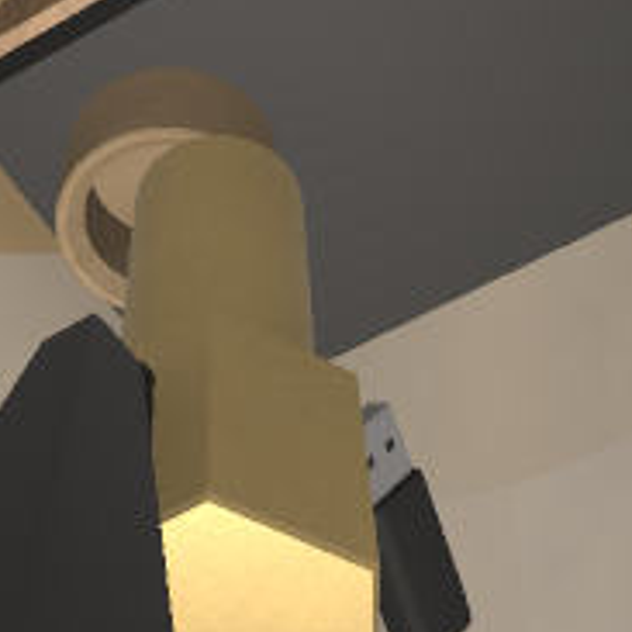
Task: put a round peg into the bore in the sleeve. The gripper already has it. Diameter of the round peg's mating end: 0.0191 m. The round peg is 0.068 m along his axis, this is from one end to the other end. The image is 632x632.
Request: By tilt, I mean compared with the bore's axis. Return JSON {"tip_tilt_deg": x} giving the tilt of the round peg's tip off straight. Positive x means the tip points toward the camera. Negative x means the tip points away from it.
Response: {"tip_tilt_deg": -2.5}
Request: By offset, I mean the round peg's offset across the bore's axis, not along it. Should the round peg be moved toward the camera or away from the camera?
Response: away from the camera
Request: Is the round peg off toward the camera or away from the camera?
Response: toward the camera
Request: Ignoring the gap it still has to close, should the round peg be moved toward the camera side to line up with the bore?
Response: No
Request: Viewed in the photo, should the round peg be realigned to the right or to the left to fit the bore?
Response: Left
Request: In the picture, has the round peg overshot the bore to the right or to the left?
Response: It has overshot to the right.
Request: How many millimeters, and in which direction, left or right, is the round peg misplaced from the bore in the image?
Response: 5.9 mm, right
